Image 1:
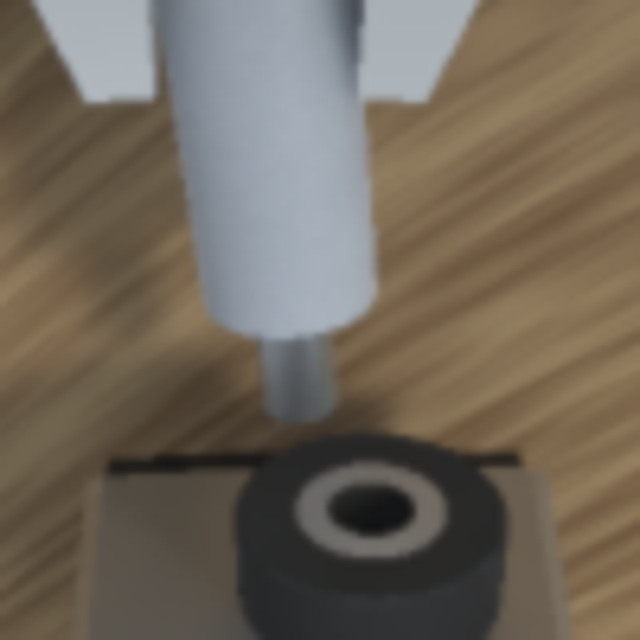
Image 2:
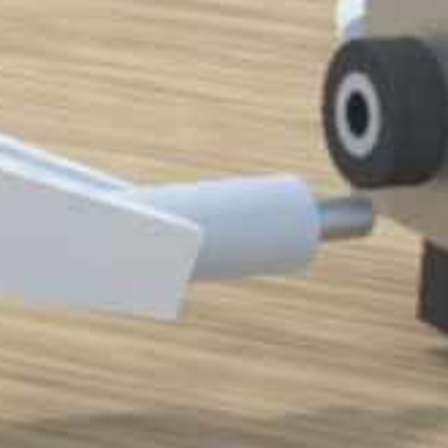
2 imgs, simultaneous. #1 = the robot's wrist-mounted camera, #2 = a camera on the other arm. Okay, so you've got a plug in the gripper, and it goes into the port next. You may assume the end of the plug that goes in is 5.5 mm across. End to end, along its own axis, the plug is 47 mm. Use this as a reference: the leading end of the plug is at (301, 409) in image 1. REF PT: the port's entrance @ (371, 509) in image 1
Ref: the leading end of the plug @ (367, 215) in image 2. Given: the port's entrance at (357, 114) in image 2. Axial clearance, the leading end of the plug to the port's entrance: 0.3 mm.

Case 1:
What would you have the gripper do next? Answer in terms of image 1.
Swing the plug's back end 3 deg to the right, pivoting on its tip. Move the plug 5 mm to the right and 12 mm nearer to the camera. Then push it straight in.
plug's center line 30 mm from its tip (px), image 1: (263, 61)
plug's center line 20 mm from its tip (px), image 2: (230, 229)
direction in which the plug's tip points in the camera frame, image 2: [0.81, -0.07, 0.58]
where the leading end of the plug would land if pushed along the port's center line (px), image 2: (369, 215)
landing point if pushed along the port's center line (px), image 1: (302, 411)
